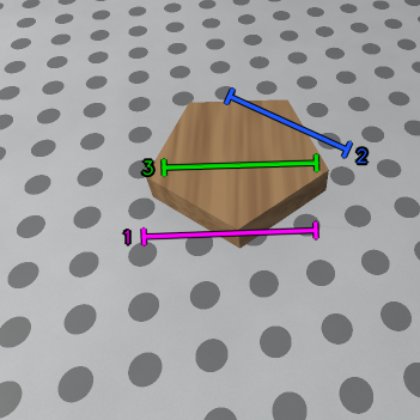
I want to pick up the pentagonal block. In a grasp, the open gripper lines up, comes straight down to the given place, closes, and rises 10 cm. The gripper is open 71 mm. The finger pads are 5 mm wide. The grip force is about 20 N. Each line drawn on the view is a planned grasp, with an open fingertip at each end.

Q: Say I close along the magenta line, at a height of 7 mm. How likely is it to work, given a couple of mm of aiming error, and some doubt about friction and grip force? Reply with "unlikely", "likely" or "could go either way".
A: unlikely
